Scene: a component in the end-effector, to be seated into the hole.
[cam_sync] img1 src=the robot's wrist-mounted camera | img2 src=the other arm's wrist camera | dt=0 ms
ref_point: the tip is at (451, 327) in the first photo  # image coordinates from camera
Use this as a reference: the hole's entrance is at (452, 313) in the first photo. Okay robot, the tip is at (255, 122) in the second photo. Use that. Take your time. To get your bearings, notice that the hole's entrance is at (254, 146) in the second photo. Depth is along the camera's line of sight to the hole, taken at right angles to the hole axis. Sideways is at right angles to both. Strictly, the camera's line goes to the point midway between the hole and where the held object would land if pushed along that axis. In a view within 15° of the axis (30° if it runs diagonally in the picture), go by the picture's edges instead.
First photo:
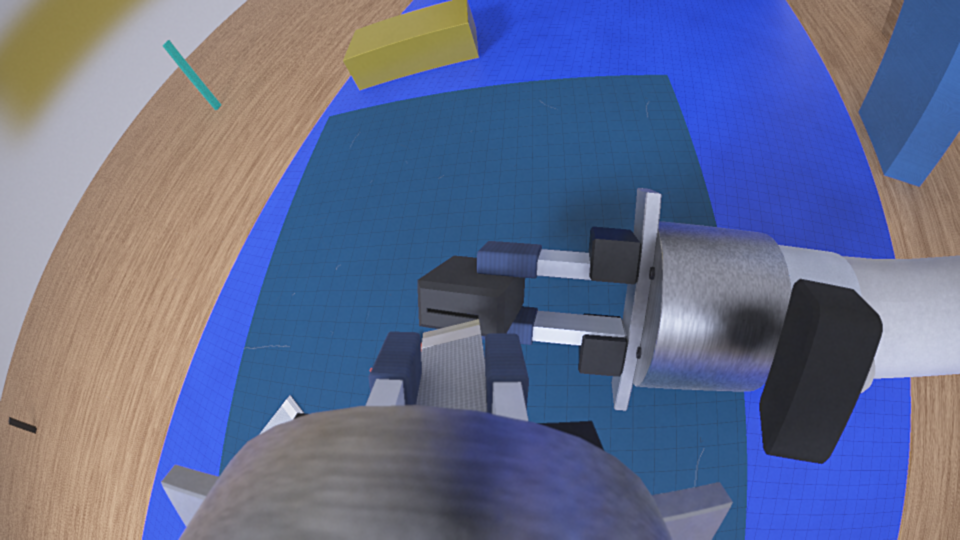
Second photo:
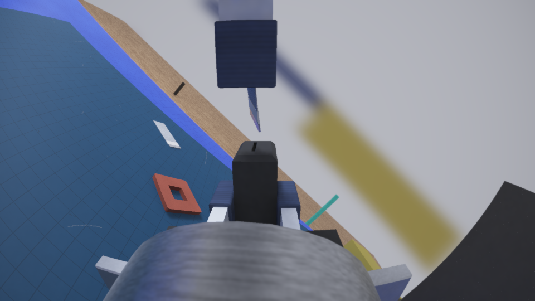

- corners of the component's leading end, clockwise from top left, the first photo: (423, 332), (478, 319), (479, 321), (424, 334)
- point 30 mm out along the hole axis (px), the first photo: (418, 348)
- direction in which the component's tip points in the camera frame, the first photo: [-0.06, -0.37, 0.93]
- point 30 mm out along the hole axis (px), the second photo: (254, 86)
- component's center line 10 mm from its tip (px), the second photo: (252, 103)
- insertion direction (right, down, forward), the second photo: [0.00, 0.97, 0.25]
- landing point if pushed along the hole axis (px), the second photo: (255, 148)
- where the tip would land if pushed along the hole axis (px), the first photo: (463, 313)

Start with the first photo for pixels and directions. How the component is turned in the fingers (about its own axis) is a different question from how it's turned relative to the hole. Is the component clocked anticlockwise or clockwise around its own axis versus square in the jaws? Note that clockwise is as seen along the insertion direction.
anticlockwise

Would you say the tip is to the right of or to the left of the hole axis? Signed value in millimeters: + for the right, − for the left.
3.0

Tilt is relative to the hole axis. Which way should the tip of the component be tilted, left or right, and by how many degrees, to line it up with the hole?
Right, 19 degrees

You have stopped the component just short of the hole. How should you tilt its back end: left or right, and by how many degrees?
Left, 19°

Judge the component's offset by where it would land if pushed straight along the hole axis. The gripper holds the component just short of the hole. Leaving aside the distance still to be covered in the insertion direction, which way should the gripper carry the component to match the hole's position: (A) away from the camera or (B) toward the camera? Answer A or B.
A

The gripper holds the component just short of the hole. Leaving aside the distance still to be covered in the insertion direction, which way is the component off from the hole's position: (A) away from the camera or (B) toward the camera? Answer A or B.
B

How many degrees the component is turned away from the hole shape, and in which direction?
15° counterclockwise

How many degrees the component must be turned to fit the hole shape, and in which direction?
15° clockwise

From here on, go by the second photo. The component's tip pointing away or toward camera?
away
